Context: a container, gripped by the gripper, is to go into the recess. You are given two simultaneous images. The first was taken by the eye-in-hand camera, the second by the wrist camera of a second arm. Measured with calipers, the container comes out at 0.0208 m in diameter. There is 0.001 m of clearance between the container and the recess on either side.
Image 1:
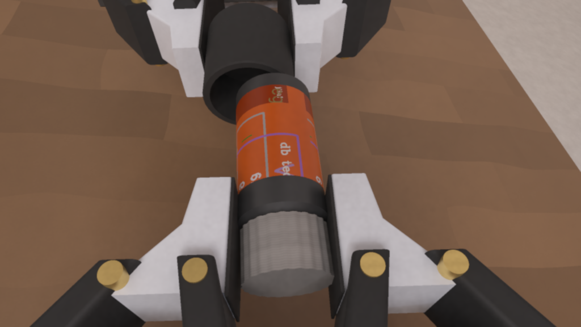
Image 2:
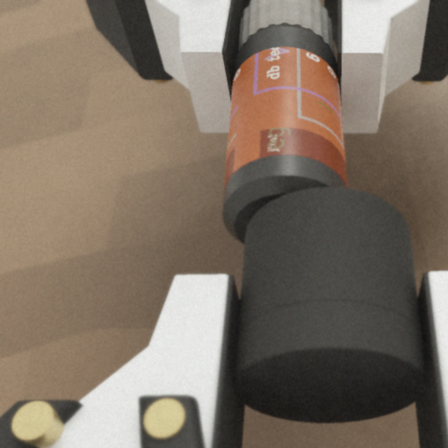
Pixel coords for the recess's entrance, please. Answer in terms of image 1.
(249, 97)

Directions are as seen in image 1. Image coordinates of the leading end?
(272, 95)

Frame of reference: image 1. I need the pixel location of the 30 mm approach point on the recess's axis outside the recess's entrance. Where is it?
(249, 186)

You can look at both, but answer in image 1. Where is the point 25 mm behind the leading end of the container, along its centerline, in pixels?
(278, 168)

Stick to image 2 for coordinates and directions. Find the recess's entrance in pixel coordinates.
(328, 239)

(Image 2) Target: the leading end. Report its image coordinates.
(286, 228)

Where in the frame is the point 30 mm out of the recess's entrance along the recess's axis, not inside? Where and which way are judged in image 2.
(326, 114)

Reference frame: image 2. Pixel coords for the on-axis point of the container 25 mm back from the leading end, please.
(286, 123)

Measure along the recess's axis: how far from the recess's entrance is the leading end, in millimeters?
1.2 mm

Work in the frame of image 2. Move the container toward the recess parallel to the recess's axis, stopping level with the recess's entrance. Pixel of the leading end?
(286, 233)

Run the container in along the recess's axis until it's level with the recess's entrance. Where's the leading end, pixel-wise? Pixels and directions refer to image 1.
(272, 92)

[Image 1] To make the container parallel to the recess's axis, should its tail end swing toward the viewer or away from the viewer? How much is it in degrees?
toward, 1°

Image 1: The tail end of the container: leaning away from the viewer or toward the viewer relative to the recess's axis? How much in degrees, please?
away, 1°

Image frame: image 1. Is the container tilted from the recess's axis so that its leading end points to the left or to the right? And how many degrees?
left, 2°

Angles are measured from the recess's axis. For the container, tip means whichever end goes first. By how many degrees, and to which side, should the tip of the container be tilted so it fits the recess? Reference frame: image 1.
2° to the right

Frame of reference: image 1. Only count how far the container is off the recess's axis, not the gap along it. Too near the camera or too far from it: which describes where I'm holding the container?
Too near the camera.

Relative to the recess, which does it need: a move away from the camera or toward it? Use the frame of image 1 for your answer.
away

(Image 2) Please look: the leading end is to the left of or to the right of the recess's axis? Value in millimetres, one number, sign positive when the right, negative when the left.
-6.9

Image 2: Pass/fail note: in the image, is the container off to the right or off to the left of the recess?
Off to the left
